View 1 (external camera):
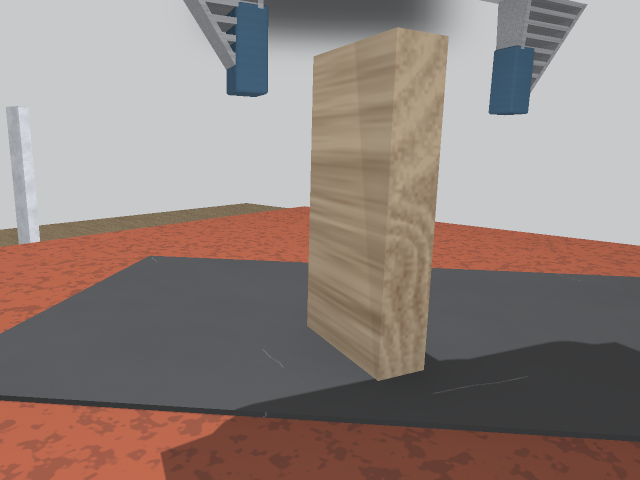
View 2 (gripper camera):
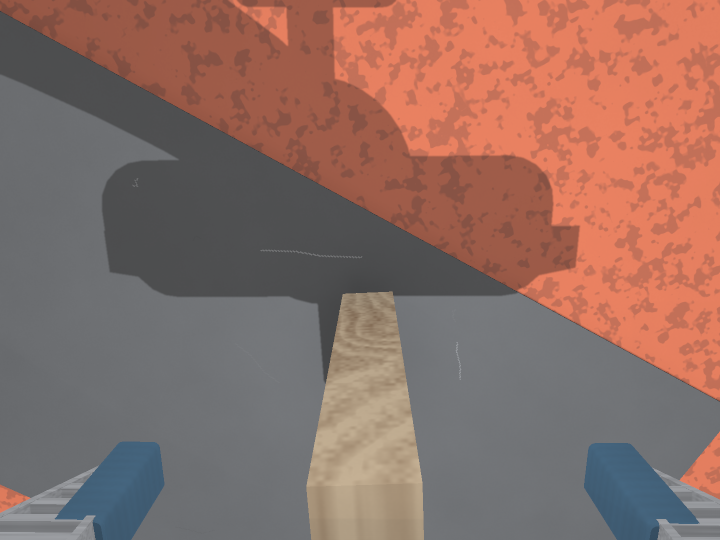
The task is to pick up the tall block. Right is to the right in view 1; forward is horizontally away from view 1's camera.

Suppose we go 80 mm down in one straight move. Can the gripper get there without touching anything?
No.
